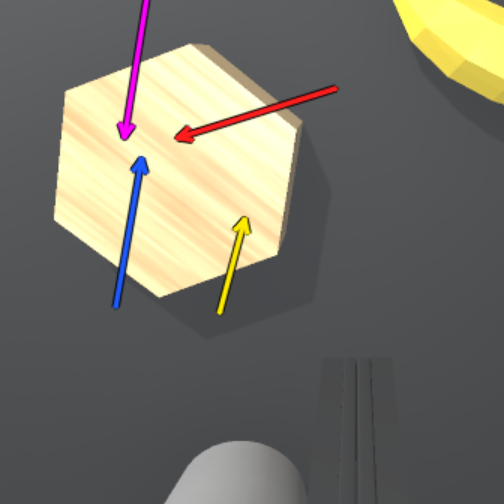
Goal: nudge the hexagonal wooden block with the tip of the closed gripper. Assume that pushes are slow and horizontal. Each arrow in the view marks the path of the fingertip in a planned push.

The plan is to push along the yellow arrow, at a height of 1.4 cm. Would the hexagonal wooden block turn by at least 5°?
Yes
